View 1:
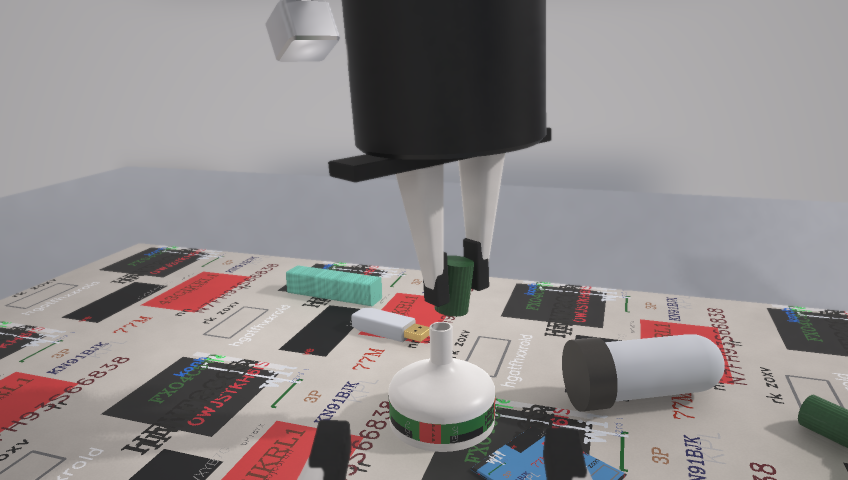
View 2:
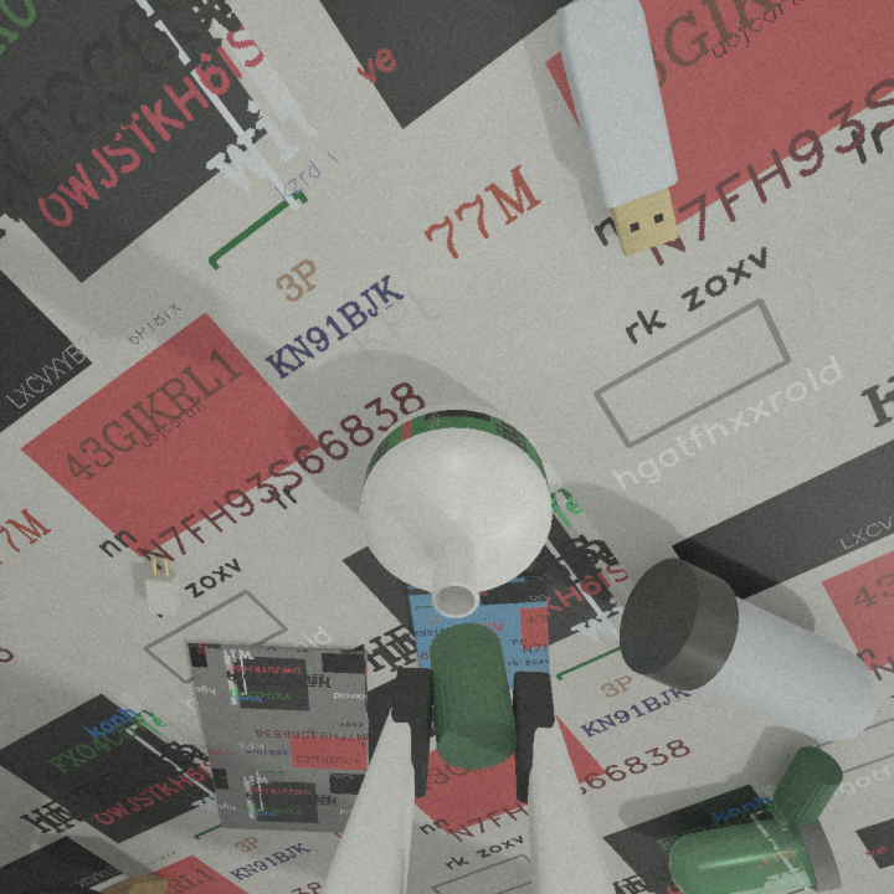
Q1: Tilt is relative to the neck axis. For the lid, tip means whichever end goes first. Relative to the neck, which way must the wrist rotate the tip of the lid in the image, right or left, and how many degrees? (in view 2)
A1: Right, 5 degrees
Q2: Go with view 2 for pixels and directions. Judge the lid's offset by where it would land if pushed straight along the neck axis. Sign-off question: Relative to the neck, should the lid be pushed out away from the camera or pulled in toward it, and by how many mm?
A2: In toward the camera, 4.7 mm
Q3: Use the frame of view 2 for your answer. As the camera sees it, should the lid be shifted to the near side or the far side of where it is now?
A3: the near side
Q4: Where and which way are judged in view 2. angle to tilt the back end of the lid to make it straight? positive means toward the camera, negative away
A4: +4°
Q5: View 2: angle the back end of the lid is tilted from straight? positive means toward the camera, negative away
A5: -4°
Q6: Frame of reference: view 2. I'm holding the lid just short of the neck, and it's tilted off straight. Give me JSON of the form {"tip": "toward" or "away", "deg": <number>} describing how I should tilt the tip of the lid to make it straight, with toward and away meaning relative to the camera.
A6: {"tip": "away", "deg": 4}
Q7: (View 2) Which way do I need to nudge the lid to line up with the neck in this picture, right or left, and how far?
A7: Left, 2.0 mm
